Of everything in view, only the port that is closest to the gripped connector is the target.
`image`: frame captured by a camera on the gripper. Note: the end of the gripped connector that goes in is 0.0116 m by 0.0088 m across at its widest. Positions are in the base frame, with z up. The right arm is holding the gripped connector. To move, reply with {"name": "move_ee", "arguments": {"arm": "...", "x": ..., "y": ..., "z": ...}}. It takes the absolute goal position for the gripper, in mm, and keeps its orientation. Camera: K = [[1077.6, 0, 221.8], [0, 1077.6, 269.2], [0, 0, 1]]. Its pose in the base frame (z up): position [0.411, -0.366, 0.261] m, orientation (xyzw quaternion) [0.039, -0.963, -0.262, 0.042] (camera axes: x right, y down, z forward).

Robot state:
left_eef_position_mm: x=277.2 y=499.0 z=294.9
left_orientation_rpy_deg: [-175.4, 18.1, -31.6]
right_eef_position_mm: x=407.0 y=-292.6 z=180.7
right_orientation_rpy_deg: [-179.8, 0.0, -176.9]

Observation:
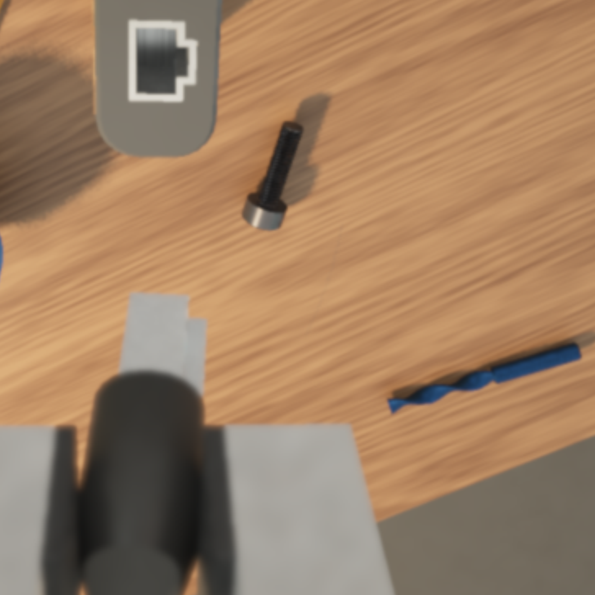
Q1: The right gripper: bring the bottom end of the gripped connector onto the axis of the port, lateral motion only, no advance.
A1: {"name": "move_ee", "arguments": {"arm": "right", "x": 407.0, "y": -296.9, "z": 180.7}}

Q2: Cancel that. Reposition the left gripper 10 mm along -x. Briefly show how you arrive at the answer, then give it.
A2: Now at x=277.2 y=499.0 z=294.9
Move by x=-10.0 y=0.0 z=0.0
x: 277.2 - 10.0 = 267.2
y: 499.0 + 0.0 = 499.0
z: 294.9 + 0.0 = 294.9
=> {"name": "move_ee", "arguments": {"arm": "left", "x": 267.2, "y": 499.0, "z": 294.9}}
